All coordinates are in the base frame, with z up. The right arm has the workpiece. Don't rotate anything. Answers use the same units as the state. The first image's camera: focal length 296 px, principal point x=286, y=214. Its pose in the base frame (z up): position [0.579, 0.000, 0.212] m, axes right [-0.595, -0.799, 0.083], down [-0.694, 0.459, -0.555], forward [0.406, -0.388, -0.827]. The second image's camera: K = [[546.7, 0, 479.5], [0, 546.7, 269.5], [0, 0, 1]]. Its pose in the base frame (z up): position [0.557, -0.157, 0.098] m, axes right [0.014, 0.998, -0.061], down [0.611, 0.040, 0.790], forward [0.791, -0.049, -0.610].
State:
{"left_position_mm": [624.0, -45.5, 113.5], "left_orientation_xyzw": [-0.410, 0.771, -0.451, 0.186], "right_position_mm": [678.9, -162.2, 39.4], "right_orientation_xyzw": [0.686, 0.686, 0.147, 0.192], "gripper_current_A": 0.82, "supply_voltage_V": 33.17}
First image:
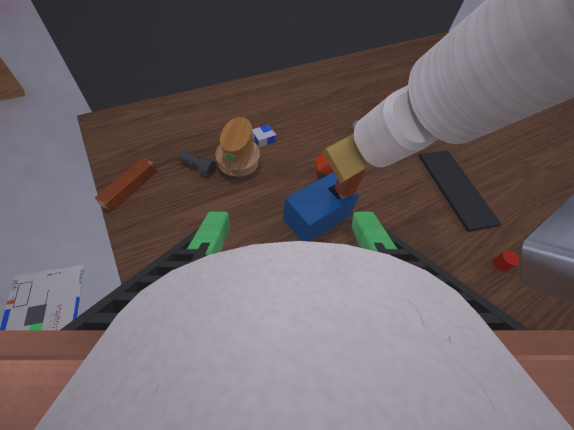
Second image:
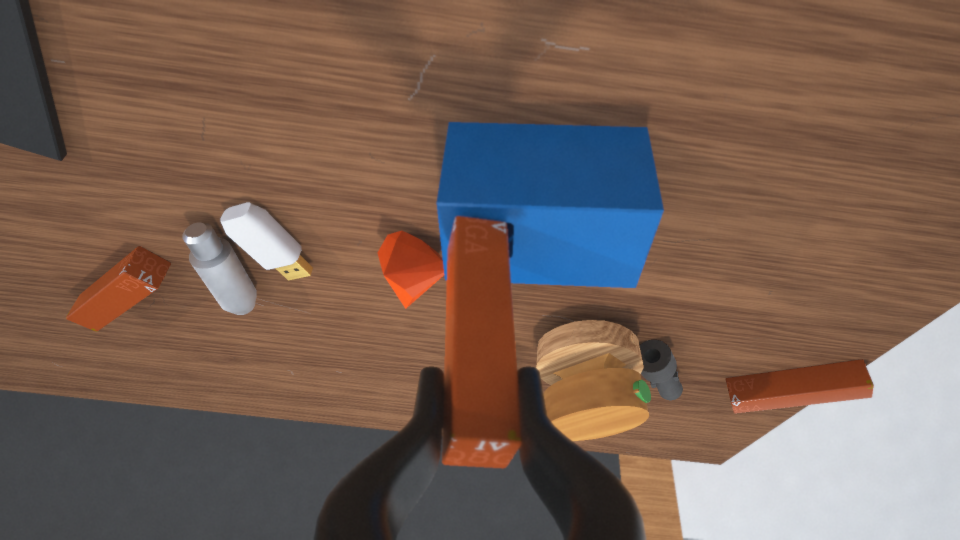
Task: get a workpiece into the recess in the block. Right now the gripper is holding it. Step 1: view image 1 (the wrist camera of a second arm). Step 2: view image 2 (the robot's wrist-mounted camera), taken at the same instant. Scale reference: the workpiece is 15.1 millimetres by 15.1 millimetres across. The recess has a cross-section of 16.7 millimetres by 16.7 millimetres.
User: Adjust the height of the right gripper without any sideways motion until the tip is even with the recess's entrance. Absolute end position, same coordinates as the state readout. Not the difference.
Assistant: [678.9, -162.2, 37.2]

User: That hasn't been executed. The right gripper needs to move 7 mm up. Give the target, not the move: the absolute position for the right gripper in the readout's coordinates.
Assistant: [678.9, -162.2, 46.4]
